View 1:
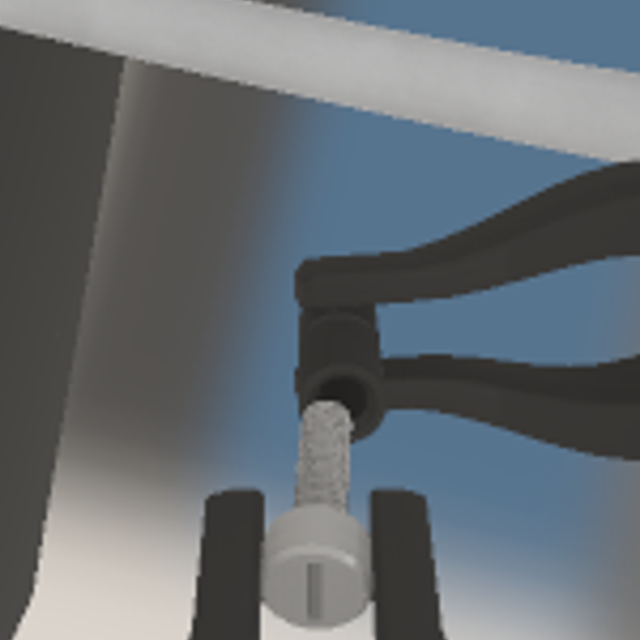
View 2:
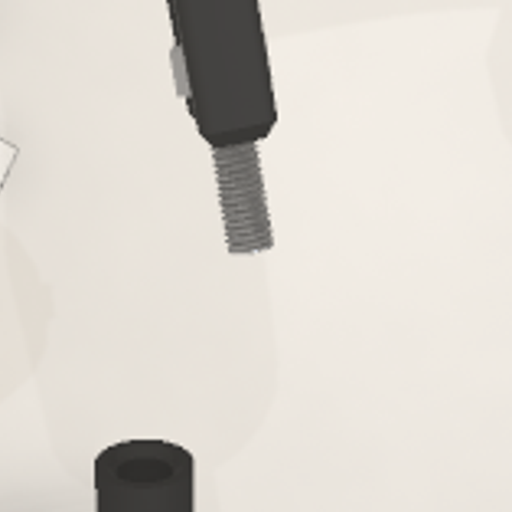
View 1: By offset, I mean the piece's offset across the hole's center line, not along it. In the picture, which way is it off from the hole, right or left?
left
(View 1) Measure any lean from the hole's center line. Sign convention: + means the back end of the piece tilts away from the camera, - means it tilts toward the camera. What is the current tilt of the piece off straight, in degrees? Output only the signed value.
+9
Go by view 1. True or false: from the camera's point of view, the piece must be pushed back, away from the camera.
True
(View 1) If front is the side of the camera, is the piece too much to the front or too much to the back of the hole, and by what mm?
Too much to the front, 14 mm.
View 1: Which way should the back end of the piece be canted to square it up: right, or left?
It should be canted right.
